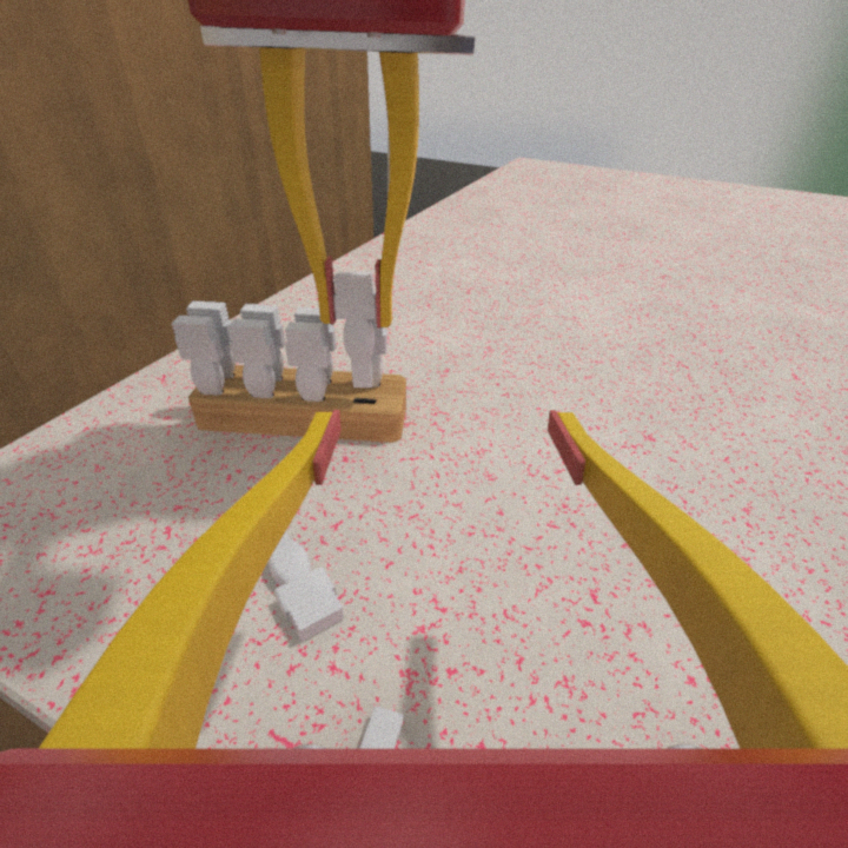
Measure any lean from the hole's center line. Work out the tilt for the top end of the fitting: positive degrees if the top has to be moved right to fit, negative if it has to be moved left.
+2°
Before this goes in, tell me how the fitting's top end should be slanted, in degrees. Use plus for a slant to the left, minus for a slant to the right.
-2°
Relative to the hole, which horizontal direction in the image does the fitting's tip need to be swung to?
Left
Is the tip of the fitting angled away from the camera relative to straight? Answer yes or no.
no
